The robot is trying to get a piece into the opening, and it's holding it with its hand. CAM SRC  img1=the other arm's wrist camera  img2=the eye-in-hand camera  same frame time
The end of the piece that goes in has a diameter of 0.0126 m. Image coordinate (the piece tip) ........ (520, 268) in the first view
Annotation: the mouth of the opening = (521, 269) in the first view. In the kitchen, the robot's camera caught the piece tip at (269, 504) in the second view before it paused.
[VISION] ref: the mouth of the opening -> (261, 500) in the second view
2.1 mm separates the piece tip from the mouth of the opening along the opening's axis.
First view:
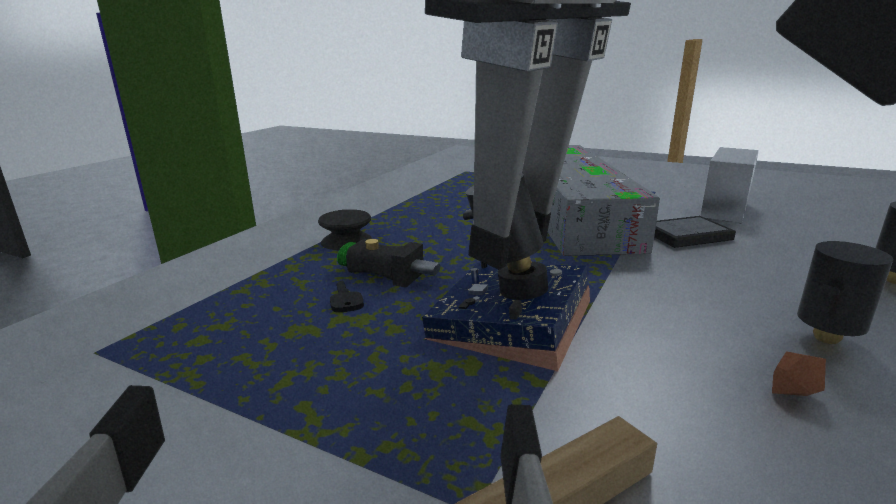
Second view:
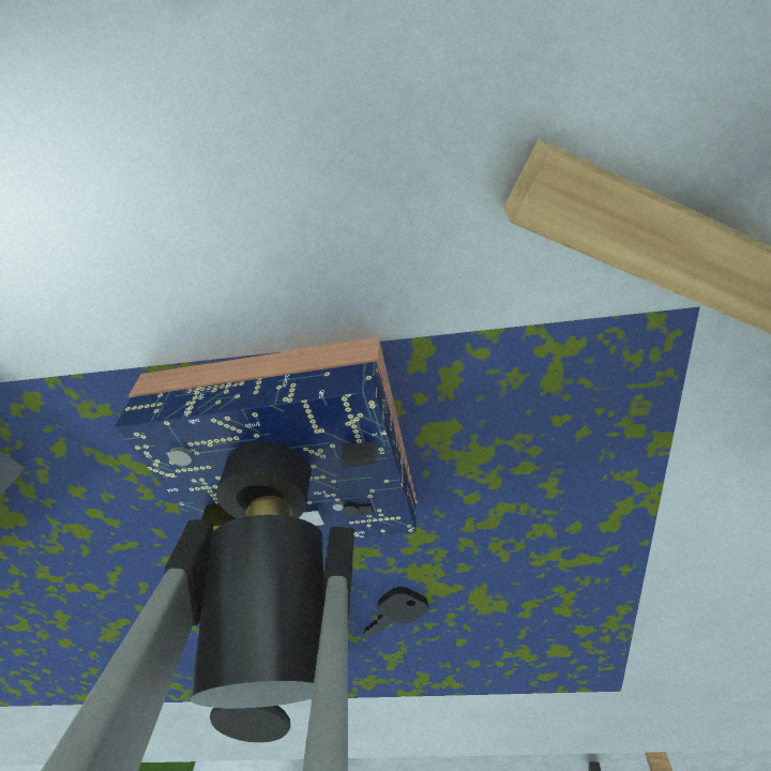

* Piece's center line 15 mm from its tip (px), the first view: (512, 242)
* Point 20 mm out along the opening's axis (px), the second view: (246, 564)
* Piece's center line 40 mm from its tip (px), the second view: (261, 658)
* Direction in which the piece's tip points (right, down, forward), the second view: [-0.09, -0.77, 0.64]
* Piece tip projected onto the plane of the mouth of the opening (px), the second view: (270, 498)
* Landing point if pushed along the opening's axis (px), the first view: (521, 272)

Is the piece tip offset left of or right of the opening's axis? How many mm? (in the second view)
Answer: Right, 2.5 mm

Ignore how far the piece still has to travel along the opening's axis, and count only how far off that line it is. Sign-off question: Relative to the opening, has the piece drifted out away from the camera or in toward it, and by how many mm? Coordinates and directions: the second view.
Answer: In toward the camera, 1.9 mm

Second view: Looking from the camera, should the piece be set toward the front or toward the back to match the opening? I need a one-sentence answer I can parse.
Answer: It should be set toward the back.

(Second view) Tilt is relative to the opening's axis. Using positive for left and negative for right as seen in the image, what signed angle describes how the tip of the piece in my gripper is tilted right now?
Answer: 8.5°

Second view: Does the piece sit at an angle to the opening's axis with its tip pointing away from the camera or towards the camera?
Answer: Towards
